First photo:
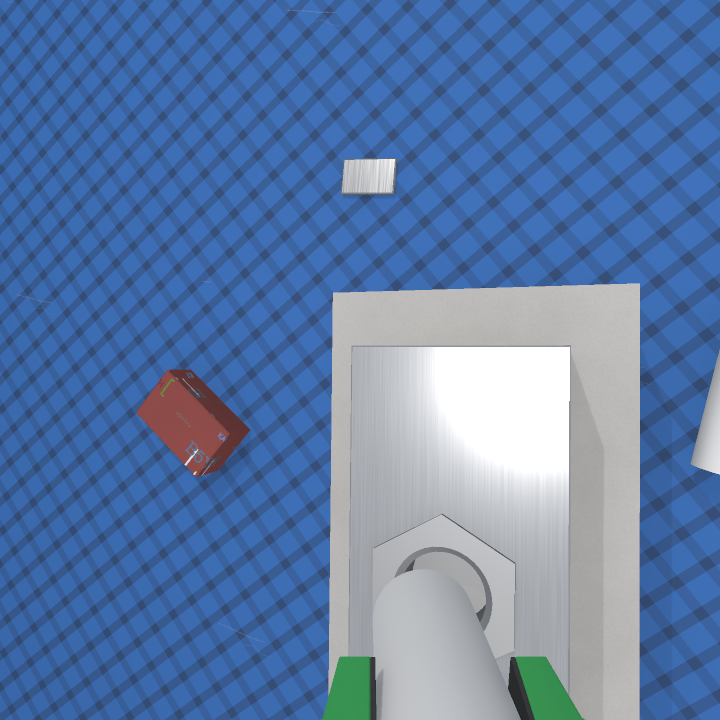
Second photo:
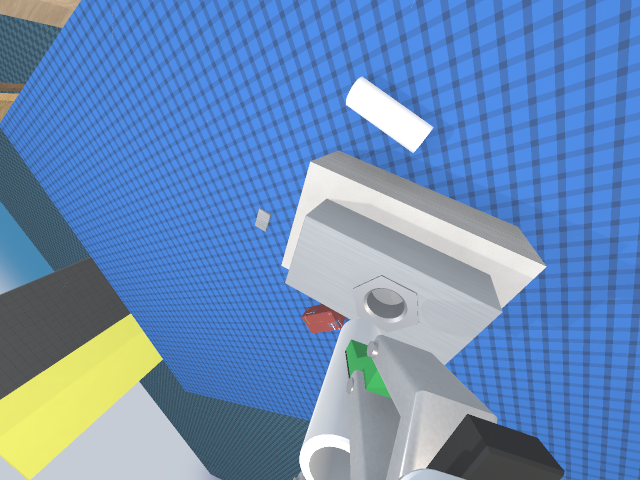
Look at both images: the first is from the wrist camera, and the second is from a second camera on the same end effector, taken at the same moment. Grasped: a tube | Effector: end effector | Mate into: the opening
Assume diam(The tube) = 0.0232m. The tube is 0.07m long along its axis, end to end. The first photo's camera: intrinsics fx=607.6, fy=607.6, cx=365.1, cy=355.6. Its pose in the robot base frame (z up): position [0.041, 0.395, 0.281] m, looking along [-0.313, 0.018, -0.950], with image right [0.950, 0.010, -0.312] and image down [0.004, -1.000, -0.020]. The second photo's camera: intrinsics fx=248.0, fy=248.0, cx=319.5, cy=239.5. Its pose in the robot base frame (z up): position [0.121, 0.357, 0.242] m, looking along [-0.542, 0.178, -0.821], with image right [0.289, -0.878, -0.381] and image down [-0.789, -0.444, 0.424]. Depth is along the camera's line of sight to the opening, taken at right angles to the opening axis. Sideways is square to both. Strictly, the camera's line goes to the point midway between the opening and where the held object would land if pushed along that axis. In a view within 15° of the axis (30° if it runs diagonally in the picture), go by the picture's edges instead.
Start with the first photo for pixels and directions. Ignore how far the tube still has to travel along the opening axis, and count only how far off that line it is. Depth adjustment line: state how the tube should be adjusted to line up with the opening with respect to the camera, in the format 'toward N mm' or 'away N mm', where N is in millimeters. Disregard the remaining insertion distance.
away 9.5 mm
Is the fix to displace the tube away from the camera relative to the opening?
Yes
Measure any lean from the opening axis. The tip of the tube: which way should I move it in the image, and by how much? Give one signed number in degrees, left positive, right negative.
-16.7°
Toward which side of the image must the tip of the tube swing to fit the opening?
Right
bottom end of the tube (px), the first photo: (423, 619)
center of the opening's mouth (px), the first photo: (441, 597)
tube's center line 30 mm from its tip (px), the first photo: (439, 693)
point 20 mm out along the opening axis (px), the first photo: (425, 625)
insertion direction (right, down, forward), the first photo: [0.31, 0.02, 0.95]
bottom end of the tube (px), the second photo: (360, 338)
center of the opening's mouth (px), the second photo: (384, 305)
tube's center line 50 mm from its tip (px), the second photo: (347, 413)
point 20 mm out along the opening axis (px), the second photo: (379, 326)
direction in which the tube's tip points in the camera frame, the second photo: [0.25, -0.17, 0.95]
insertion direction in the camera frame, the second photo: [0.38, -0.42, 0.82]
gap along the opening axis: 38.0 mm
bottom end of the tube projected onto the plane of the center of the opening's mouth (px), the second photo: (374, 296)
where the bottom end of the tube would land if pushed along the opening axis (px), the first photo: (452, 568)
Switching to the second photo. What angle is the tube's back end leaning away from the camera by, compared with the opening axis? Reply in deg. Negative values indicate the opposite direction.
-17.6
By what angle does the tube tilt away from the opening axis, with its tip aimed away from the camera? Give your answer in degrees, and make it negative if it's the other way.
17.6
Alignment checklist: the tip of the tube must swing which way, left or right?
right
